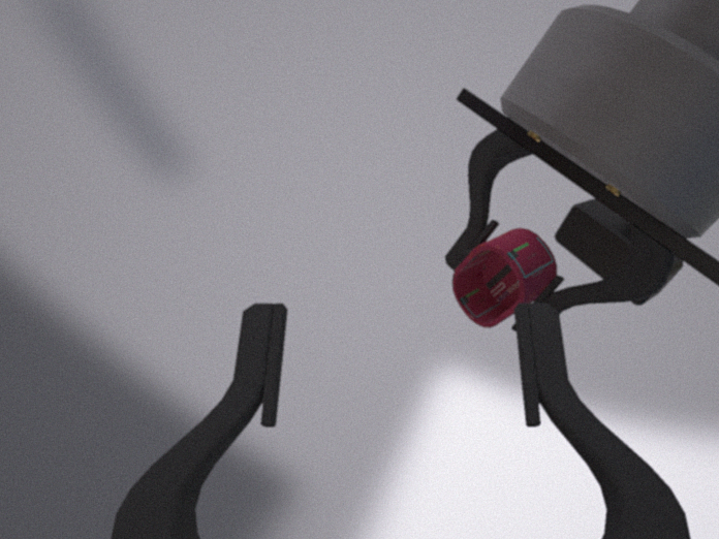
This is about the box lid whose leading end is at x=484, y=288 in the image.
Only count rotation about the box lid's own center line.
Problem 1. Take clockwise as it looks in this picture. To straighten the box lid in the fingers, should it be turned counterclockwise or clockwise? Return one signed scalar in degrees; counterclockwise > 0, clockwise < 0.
+16.8

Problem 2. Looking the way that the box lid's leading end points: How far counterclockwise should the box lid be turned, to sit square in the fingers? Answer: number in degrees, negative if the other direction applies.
-16.8

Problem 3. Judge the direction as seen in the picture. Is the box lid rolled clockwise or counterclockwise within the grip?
Clockwise

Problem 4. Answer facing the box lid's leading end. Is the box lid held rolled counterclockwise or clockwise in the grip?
Clockwise
